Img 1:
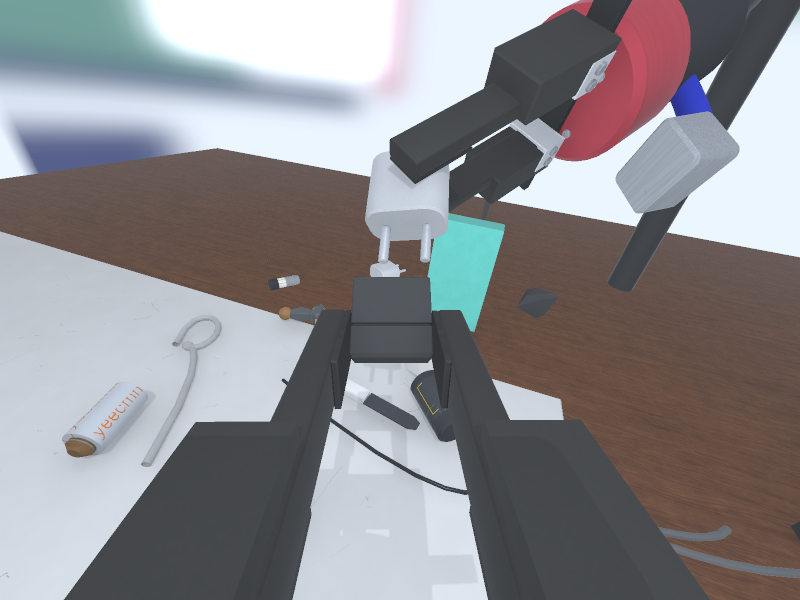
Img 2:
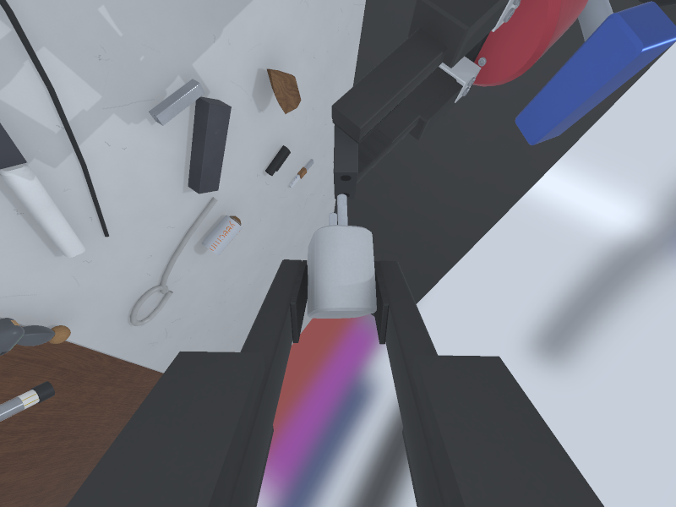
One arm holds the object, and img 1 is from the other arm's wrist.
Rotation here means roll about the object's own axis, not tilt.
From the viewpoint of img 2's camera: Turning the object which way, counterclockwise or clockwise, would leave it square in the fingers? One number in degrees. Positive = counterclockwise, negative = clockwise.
14
